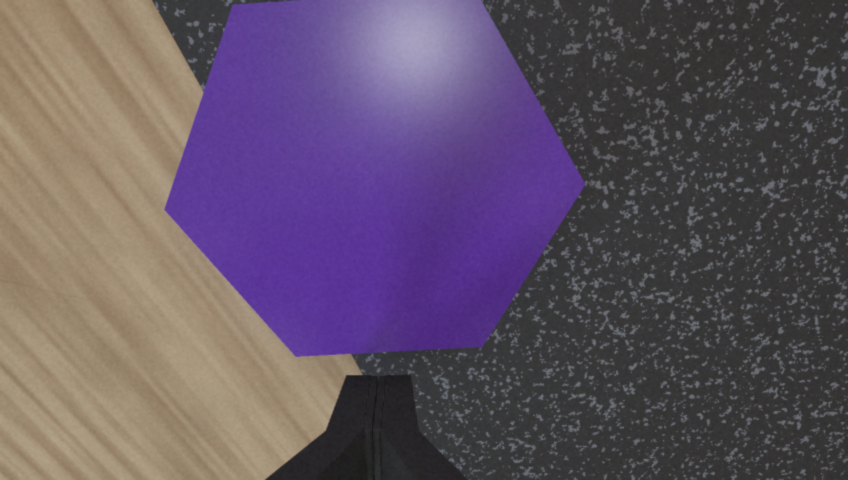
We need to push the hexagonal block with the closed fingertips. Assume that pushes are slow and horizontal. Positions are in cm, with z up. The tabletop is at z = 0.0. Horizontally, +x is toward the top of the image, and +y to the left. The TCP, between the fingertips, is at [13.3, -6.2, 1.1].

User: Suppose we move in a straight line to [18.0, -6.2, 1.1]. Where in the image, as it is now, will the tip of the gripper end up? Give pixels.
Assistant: [375, 230]

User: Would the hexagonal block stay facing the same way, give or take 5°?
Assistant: Yes
